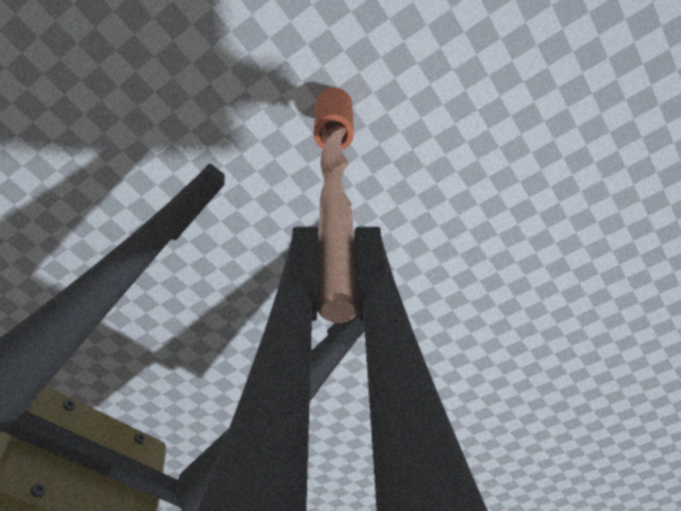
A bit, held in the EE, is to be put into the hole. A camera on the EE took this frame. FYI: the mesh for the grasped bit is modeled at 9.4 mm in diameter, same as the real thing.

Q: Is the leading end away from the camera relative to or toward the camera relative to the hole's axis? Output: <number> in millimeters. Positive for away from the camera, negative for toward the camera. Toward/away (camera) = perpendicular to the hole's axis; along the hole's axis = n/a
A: -0.6
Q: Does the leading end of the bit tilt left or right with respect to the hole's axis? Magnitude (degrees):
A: left, 1 deg
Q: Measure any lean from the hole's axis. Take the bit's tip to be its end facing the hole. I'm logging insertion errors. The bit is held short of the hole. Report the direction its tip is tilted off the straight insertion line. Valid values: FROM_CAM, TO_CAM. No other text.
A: TO_CAM
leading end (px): (334, 132)
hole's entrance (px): (333, 134)
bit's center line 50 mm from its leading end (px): (336, 215)
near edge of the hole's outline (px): (334, 120)
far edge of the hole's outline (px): (333, 147)
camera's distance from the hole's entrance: 20.2 cm
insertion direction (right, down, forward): [0.00, -0.59, 0.81]
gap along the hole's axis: 0.2 mm
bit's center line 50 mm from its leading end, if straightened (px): (333, 209)
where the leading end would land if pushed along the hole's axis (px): (334, 132)
